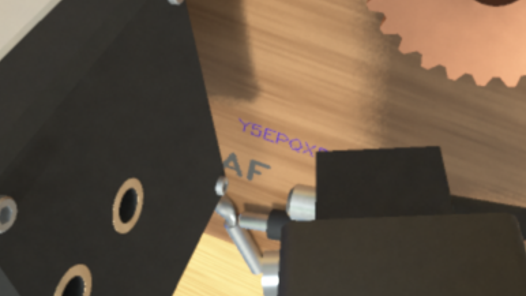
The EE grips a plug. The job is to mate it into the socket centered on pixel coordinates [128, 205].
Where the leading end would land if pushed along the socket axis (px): (115, 168)
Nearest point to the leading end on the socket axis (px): (294, 237)
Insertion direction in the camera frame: [-0.96, -0.15, 0.23]

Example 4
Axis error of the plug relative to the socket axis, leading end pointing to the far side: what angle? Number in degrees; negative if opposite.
0
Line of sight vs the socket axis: 62°

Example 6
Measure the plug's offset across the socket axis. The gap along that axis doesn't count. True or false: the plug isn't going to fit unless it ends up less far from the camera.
False

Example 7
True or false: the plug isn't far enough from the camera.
True
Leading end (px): (290, 200)
